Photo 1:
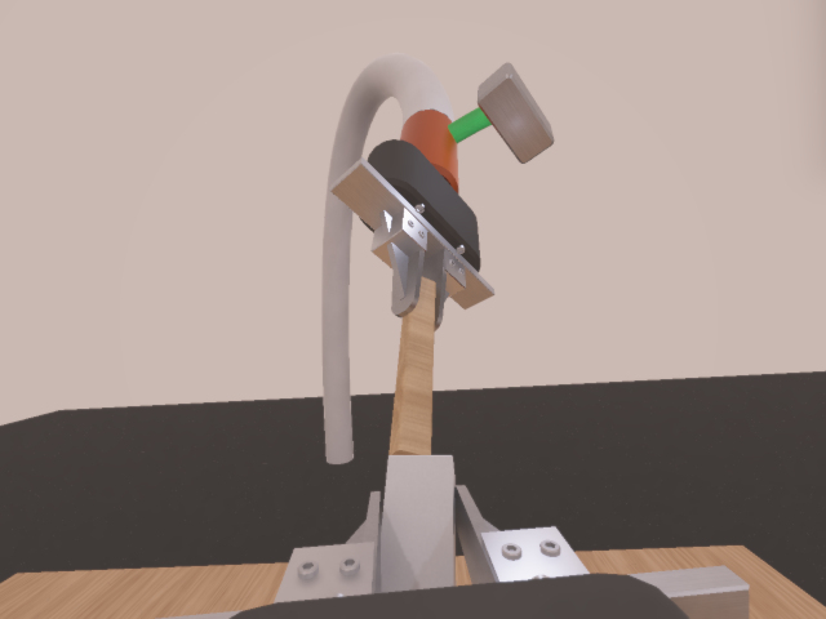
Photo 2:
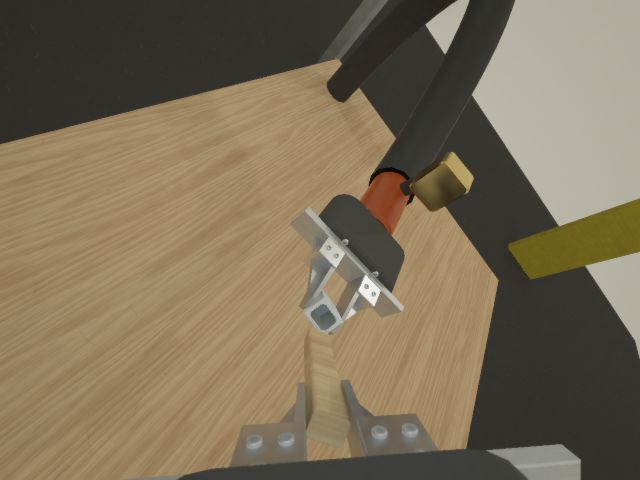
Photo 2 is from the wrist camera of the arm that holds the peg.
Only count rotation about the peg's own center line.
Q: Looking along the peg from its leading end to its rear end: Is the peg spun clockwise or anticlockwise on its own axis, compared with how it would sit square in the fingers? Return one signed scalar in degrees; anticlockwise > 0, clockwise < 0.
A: 22
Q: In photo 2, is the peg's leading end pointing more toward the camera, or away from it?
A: away
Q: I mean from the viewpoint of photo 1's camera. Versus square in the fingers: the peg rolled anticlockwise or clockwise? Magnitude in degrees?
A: anticlockwise, 22 degrees
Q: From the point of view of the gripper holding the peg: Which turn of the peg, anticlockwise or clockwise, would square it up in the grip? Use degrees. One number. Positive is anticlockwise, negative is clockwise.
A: 22
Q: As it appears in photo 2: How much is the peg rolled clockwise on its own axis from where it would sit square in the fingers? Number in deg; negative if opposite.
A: 22
